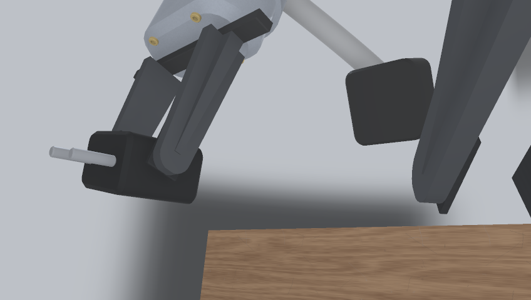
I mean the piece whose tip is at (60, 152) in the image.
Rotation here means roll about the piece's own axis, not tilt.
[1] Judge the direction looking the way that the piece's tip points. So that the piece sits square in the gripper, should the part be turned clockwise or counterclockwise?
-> Clockwise

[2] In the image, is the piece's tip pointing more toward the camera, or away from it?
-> Toward
